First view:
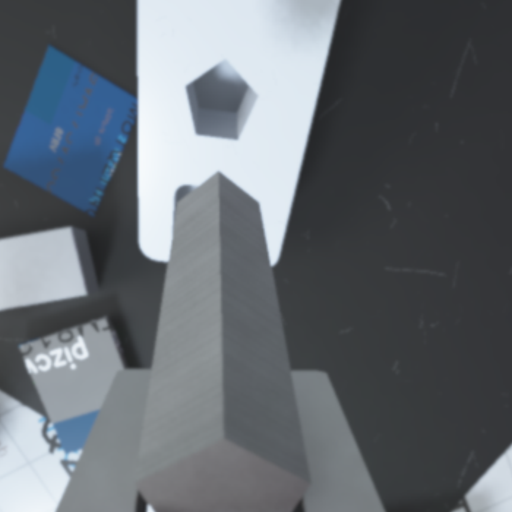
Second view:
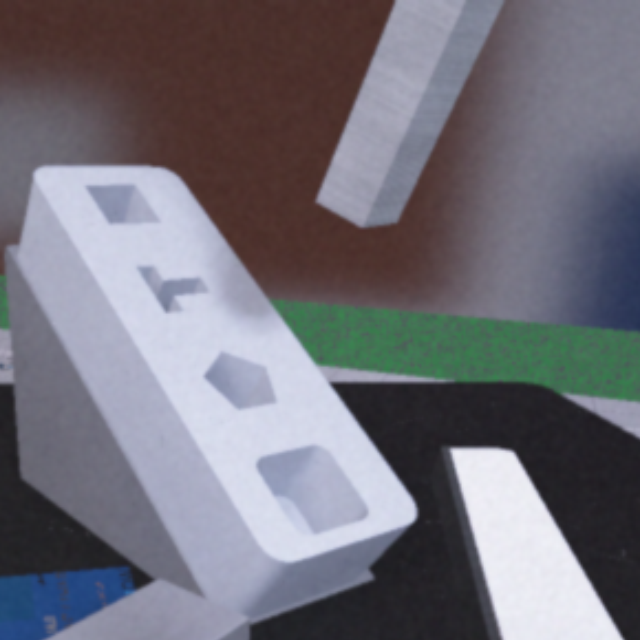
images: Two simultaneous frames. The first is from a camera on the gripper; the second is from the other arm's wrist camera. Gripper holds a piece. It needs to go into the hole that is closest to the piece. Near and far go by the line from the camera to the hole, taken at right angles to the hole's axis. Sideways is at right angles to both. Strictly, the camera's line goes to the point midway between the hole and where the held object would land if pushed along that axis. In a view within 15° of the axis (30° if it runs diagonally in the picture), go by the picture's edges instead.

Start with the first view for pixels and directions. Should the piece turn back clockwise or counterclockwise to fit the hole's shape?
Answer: clockwise
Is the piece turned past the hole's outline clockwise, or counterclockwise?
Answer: counterclockwise
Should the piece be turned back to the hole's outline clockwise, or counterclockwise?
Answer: clockwise
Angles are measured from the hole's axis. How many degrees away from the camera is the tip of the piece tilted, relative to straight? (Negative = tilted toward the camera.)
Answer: 8°
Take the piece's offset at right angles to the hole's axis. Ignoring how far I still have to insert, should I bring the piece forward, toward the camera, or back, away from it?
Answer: I should bring it forward.
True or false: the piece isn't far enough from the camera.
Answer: False
